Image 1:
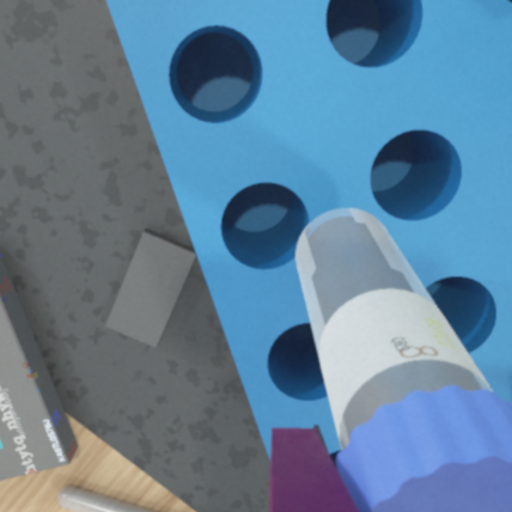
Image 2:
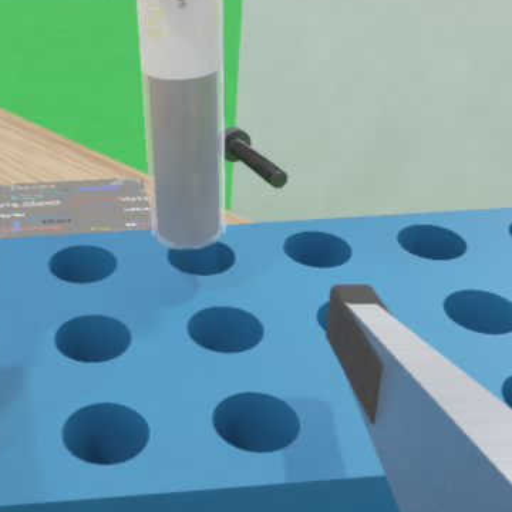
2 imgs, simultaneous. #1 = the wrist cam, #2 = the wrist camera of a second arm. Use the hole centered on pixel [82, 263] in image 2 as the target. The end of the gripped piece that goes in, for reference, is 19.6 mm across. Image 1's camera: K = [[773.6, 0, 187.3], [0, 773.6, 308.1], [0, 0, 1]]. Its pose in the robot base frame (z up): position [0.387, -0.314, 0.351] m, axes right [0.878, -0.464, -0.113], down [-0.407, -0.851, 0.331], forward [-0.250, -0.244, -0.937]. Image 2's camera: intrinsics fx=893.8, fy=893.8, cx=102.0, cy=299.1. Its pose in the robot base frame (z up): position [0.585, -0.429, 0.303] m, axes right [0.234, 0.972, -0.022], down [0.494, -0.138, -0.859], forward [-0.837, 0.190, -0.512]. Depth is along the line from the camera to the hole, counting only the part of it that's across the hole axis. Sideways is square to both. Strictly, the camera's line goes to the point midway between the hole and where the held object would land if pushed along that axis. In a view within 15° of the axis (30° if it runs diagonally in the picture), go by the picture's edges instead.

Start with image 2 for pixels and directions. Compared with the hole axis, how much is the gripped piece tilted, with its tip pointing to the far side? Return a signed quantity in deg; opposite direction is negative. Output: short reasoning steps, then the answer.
If it were straight, the gripped piece would be seen about 58° from end-on
It's seen about 60° from end-on
Its tail end leans 60 - 58 = 2° to the far side, so its tip points to the near side
=> -2
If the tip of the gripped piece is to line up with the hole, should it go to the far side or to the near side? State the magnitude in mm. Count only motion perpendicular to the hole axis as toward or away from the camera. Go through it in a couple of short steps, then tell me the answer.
Image 2: tip at (188, 233), hole at (82, 263)
Image 1: tip at (342, 252), hole at (309, 362)
Let g be the gap along the axis, d the offset away from image 2's camera, and s the offset to the right in image 2
s ≈ 29.5 mm
In image 2 it looks 7.4 mm out along the axis: 0.83 g + 0.55 d - 0.04 s = 7.4
In image 1 it looks 13.6 mm across the axis (right is positive): -0.99 d + 0.13 s = 13.6
Solving: g = 16.9 mm, d = -9.9 mm
=> far side, 9.9 mm
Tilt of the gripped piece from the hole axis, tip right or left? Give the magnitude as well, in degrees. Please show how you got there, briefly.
Tip at (188, 233)
50 mm back along its center line: (181, 50)
If it were straight, that would be at (197, 53)
The difference has a component of 15.9 px left
At about 4.22 px/mm, that's 15.9 / 4.22 = 3.8 mm
Its tail end leans asin(3.8 / 50) = 4° that way, so its tip points right
=> right, 4°
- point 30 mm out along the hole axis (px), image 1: (327, 417)
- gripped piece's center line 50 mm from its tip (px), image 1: (389, 360)
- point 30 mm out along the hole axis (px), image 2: (79, 171)
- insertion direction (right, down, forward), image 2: [0.01, 0.81, 0.59]
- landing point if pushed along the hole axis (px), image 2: (186, 283)
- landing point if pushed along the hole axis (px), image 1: (330, 235)
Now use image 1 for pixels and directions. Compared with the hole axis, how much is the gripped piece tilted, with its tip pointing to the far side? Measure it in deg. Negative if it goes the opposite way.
-4
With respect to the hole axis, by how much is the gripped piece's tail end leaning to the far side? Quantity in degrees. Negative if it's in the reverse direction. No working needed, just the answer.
4
